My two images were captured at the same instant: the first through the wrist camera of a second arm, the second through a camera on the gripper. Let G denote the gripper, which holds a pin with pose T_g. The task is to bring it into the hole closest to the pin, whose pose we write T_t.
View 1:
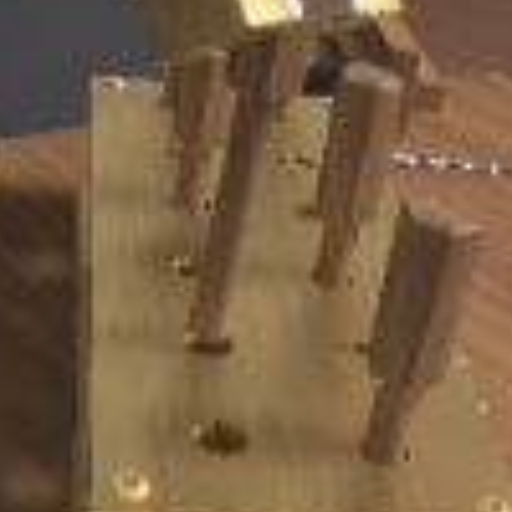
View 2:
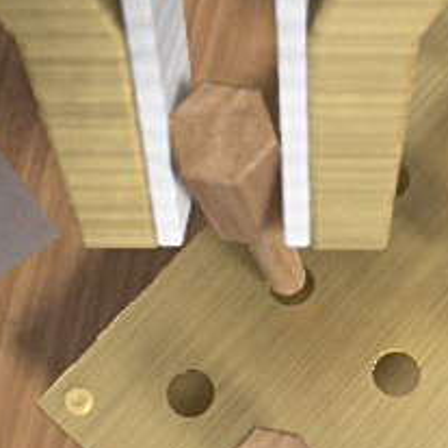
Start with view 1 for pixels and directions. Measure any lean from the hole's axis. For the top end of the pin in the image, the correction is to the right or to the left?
left
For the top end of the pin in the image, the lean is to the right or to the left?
right
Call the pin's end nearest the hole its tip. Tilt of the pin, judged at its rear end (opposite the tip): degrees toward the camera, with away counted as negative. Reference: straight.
3.0°
